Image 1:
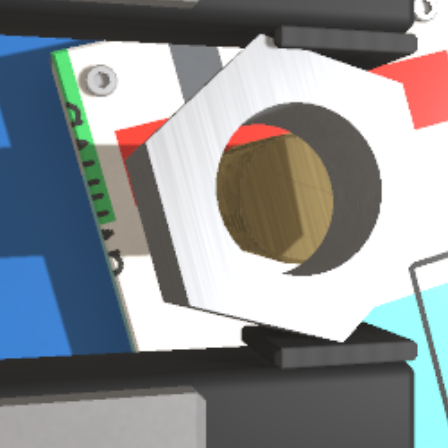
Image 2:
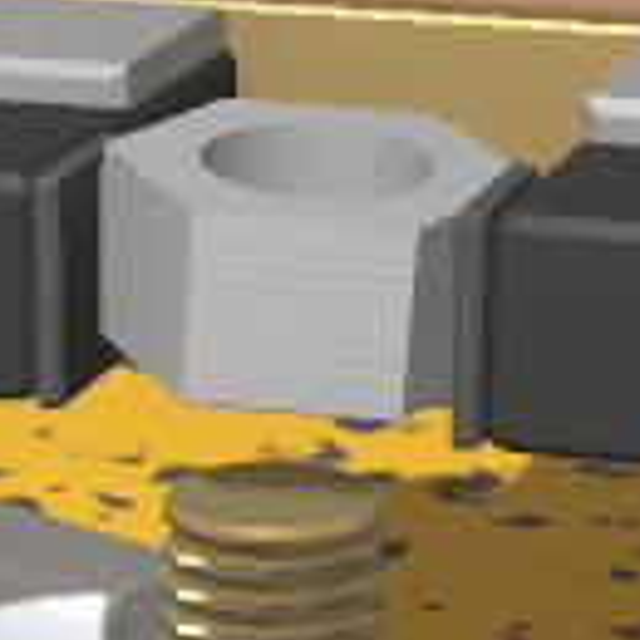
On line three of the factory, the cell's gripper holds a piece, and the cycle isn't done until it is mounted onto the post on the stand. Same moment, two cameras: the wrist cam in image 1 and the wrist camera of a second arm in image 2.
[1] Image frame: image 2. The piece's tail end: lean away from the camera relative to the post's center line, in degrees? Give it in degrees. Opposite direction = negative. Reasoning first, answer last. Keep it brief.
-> If it were straight, the piece would be seen about 73° from end-on
It's seen about 69° from end-on
Its tail end leans 73 - 69 = 4° closer to the camera, so its leading end points farther from the camera
Final answer: -4
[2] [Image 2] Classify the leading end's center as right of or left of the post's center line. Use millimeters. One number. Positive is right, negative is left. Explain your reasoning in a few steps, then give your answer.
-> Leading end at (303,348), post at (273,493)
Gap along the axis ≈ 8.3 mm
Pushed straight on, it lands at (301,462)
Its miss has a component of 28.4 px right
Scale that way ≈ 14.23 px/mm
Offset = 28.4 / 14.23 = 2.0 mm
Final answer: 2.0
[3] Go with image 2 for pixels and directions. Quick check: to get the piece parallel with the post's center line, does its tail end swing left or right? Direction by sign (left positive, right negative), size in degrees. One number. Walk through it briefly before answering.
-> Leading end at (303,348)
10 mm back along its center line: (313,211)
If it were straight, that would be at (304,208)
The difference has a component of 9.1 px right
At about 14.52 px/mm, that's 9.1 / 14.52 = 0.6 mm
Its tail end leans asin(0.6 / 10) = 3° that way, so its leading end points left
Final answer: 3
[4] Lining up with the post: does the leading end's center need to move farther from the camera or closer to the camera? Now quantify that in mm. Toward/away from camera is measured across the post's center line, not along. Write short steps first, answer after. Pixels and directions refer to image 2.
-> Image 2: leading end at (303,348), post at (273,493)
Image 1: leading end at (261,200), post at (304,197)
Let g be the gap along the axis, d the offset away from image 2's camera, and s the offset to the right in image 2
s ≈ 2.0 mm
In image 2 it looks 10.1 mm out along the axis: 0.95 g + 0.32 d = 10.1
In image 1 it looks -4.6 mm out along the axis: 0.27 g - 0.91 d - 0.3 s = -4.6
Solving: g = 8.3 mm, d = 6.9 mm
Final answer: Closer, 6.9 mm
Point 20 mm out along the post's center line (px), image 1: (361,198)
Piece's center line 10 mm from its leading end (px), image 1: (290,191)
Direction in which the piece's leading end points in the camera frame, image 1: [-0.37, 0.08, 0.93]
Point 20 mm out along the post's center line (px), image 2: (275,210)
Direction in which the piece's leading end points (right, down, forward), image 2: [-0.04, 0.87, 0.49]
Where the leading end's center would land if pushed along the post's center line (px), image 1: (244,199)
